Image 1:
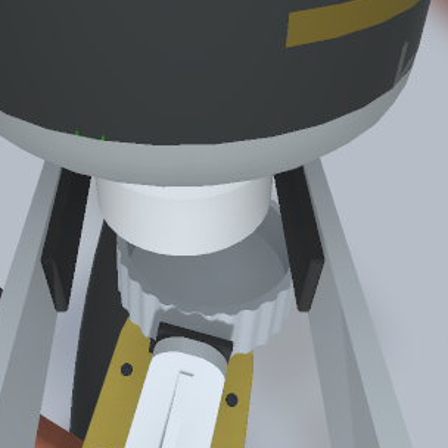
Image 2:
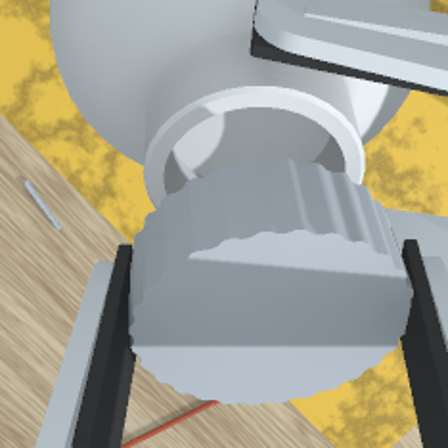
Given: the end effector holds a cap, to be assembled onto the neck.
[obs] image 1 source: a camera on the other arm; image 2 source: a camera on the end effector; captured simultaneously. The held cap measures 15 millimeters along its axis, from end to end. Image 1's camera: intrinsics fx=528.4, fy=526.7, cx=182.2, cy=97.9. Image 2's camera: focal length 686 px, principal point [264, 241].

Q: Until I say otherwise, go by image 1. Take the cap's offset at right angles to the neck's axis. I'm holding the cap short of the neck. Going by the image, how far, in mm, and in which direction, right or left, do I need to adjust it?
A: 6.2 mm, left

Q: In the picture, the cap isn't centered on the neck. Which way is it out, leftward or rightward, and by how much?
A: Rightward, 6.2 mm

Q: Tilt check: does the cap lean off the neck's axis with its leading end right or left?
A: Right

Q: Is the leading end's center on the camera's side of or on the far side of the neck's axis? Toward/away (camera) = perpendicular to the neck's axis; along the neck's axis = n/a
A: Camera's side

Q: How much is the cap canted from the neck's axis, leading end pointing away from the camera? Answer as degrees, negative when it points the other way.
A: 2

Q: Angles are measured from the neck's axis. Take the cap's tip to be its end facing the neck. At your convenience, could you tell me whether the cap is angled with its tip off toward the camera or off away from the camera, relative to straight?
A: Away

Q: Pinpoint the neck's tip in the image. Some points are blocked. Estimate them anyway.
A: [184, 190]

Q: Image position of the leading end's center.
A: [209, 236]

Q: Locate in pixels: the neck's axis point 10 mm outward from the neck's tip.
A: [184, 220]

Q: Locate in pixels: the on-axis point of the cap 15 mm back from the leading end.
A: [205, 276]

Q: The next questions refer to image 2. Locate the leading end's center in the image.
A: [263, 260]

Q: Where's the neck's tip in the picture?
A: [255, 180]

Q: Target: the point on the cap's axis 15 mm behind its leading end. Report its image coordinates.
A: [273, 328]

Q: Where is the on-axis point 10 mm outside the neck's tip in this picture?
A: [259, 219]

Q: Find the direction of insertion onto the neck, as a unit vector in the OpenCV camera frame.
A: [-0.07, -0.75, 0.66]

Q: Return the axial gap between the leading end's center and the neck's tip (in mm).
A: 13.9 mm

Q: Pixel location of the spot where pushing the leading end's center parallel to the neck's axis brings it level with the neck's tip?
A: [258, 204]

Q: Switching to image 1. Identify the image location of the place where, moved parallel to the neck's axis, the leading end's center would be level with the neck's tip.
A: [210, 195]

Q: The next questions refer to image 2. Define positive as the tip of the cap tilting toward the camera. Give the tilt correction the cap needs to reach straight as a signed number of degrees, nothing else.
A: 2

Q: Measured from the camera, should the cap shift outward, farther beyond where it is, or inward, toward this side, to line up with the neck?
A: Inward
